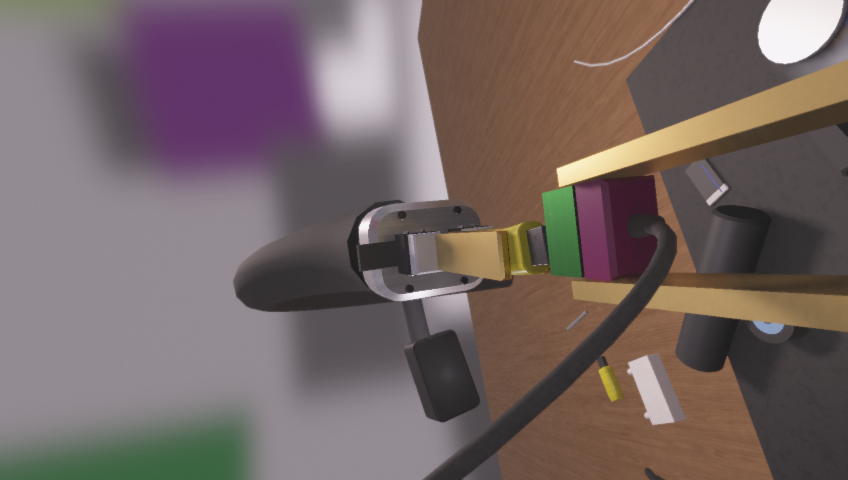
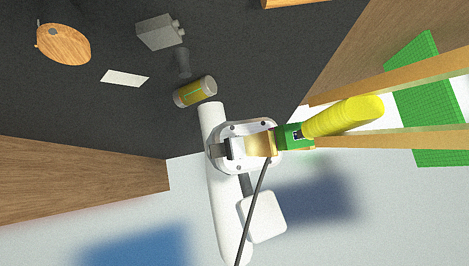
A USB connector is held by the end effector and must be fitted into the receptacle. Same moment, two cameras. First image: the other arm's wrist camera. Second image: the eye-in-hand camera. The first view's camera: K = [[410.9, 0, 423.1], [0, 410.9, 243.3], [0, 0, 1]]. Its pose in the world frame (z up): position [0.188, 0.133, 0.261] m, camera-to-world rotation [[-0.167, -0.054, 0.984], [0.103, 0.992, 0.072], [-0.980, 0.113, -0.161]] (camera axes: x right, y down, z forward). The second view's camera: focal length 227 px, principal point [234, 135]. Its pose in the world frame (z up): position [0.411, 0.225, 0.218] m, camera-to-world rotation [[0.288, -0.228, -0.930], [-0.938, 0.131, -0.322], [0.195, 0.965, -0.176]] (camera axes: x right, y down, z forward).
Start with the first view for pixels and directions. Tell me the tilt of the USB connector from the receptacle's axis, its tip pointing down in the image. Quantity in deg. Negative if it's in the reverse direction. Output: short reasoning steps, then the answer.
Tip at [551, 244]
30 mm back along its center line: [514, 251]
If it were straight, that would be at [504, 245]
The difference has a component of 5.9 px down in the image
At about 2.65 px/mm, that's 5.9 / 2.65 = 2.2 mm
Its tail end leans asin(2.2 / 30) = 4° that way, so its tip points up in the image
=> -4
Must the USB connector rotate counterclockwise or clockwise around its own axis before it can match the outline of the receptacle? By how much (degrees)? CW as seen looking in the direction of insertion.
1° counterclockwise
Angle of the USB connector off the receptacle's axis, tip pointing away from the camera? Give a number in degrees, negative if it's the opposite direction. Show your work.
Tip at [551, 244]
30 mm back along its center line: [514, 251]
If it were straight, that would be at [504, 245]
The difference has a component of 9.5 px away from the camera
At about 2.37 px/mm, that's 9.5 / 2.37 = 4.0 mm
Its tail end leans asin(4.0 / 30) = 8° that way, so its tip points towards the camera
=> -8
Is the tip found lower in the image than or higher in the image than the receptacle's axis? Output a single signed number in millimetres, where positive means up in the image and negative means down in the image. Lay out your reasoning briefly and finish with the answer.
Tip at [551, 244], receptacle at [570, 231]
Gap along the axis ≈ 9.6 mm
Pushed straight in, it lands at [571, 243]
Its miss has a component of 11.9 px down in the image
Scale that way ≈ 3.52 px/mm
Offset = 11.9 / 3.52 = 3.4 mm
=> -3.4
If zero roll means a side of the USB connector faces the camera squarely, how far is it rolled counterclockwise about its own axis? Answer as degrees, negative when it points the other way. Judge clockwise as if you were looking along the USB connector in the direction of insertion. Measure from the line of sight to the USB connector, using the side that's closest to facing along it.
2
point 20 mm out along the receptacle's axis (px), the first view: [531, 234]
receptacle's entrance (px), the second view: [302, 134]
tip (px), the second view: [306, 133]
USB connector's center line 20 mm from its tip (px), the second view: [326, 125]
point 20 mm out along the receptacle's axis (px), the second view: [323, 131]
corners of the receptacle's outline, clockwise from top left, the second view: [292, 132], [310, 129], [312, 136], [294, 139]
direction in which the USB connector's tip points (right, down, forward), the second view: [-0.15, 0.20, 0.97]
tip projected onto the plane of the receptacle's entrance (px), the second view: [297, 135]
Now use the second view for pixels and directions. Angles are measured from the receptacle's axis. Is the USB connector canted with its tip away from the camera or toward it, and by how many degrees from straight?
Tip away from the camera, 5°
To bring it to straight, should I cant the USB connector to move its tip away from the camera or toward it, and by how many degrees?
Tip toward the camera, 5°
